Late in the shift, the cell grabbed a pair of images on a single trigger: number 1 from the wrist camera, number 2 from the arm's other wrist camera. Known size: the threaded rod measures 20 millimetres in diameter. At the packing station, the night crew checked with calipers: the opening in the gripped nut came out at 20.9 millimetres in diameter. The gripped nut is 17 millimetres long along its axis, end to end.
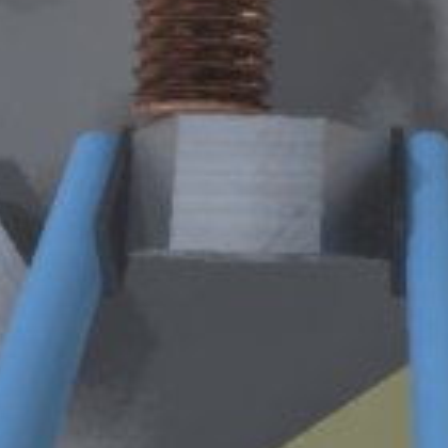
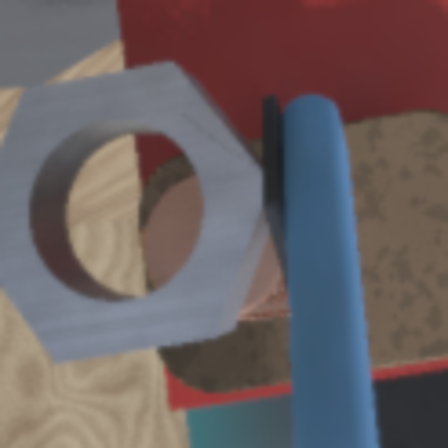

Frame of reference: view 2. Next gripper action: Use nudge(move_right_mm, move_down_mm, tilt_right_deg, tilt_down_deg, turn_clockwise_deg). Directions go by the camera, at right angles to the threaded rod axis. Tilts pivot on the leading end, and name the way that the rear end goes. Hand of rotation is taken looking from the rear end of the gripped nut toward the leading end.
nudge(8.8, 3.8, -2, -2, 0)
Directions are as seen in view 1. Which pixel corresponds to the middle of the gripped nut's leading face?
(263, 133)
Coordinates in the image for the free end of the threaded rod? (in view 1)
(201, 121)
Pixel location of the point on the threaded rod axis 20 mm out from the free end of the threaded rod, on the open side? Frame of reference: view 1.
(196, 272)
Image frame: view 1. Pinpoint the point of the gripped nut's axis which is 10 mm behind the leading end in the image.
(259, 205)
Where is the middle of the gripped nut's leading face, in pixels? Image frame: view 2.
(145, 213)
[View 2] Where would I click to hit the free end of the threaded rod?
(213, 243)
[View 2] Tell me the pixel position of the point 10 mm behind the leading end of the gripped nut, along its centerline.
(128, 211)
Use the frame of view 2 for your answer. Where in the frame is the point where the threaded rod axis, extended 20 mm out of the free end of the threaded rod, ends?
(180, 236)
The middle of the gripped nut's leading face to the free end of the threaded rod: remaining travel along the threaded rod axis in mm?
1.0 mm
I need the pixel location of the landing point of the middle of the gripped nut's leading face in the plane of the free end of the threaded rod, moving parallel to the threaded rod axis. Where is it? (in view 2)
(147, 213)
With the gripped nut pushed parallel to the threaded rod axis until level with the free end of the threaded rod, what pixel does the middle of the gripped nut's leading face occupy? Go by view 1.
(263, 126)
